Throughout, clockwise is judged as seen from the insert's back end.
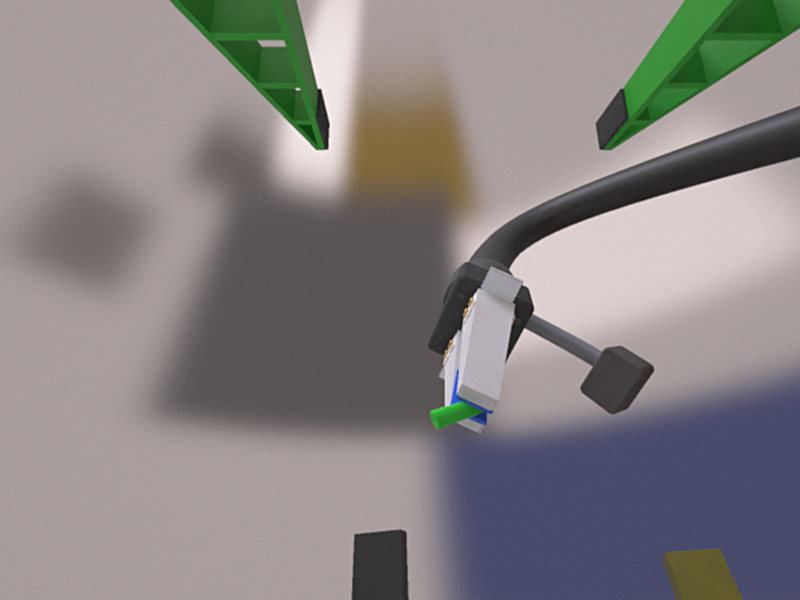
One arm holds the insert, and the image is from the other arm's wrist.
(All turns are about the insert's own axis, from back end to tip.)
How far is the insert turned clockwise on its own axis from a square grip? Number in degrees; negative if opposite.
-29
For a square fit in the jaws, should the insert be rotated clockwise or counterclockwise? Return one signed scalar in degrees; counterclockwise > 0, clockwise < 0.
-29
